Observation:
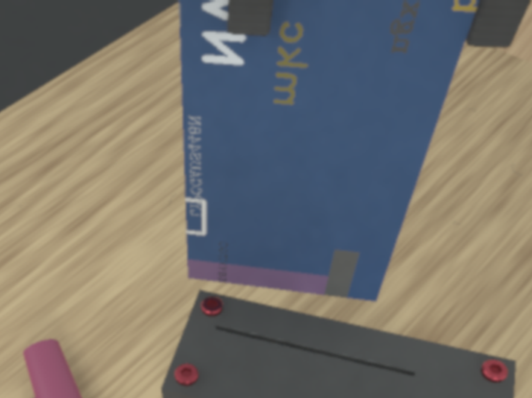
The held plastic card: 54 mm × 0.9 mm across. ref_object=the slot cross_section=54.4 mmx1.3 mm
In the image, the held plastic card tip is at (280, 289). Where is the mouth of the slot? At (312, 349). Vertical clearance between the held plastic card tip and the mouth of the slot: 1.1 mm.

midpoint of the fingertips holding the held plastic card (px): (365, 32)
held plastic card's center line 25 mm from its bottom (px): (289, 222)
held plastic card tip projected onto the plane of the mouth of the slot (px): (279, 291)
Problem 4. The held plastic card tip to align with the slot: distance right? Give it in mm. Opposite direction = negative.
12
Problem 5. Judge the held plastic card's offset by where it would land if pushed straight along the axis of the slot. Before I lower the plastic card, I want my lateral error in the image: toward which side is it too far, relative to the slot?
The left.
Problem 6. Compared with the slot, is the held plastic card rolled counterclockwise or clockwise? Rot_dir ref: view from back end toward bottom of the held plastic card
counterclockwise
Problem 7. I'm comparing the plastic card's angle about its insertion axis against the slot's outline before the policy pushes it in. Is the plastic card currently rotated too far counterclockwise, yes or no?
Yes.
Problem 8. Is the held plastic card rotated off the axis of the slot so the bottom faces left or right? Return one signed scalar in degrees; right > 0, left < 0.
0
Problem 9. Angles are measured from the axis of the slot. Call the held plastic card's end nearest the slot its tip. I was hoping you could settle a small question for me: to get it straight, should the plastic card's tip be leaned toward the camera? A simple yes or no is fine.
No
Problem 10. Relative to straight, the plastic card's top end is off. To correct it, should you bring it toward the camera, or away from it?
toward
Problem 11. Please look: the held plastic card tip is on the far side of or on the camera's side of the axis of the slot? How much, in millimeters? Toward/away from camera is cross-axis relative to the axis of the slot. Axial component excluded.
18 mm to the far side
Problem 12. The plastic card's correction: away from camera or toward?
Toward the camera.
